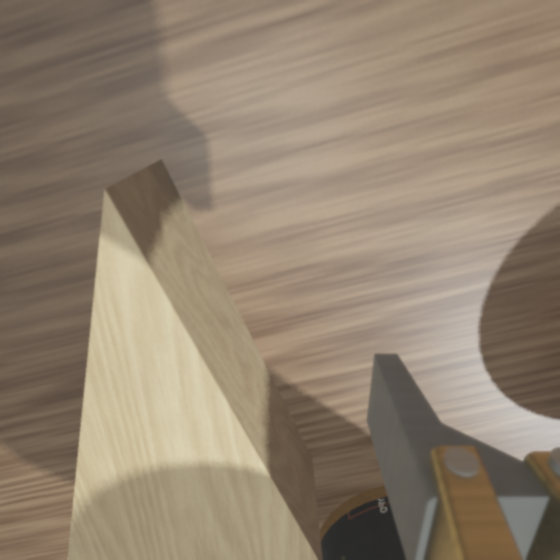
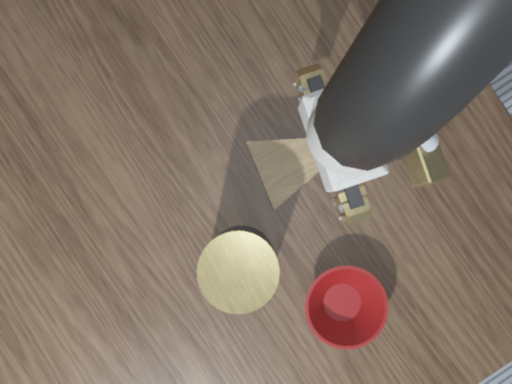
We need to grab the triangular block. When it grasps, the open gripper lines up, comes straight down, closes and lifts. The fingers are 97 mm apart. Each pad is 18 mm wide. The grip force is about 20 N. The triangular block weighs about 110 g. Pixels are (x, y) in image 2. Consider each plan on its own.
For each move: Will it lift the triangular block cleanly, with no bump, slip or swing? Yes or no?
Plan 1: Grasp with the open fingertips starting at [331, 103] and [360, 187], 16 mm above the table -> Yes
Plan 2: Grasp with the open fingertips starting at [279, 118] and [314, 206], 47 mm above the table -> No
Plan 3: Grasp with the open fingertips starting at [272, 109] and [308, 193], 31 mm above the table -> Yes
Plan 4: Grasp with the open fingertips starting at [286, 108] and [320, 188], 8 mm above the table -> Yes
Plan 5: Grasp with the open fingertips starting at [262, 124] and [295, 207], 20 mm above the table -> Yes
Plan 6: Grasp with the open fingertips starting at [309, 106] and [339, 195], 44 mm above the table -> No
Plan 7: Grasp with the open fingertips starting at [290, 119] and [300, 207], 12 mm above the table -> Yes
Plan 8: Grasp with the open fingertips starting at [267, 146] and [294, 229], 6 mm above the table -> No
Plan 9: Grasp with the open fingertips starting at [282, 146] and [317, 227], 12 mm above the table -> No
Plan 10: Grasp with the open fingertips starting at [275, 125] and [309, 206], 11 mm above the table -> Yes
